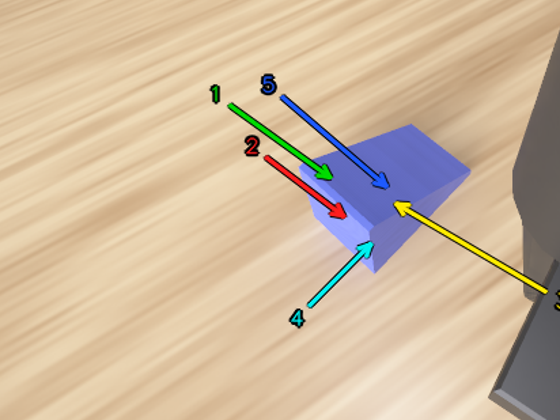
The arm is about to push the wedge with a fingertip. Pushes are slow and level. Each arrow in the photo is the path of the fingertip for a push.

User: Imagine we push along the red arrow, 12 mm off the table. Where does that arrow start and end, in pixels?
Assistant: From (266, 157) to (343, 215)

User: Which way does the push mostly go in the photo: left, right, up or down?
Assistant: right

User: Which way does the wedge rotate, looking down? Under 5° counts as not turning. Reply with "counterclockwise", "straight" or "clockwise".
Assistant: counterclockwise
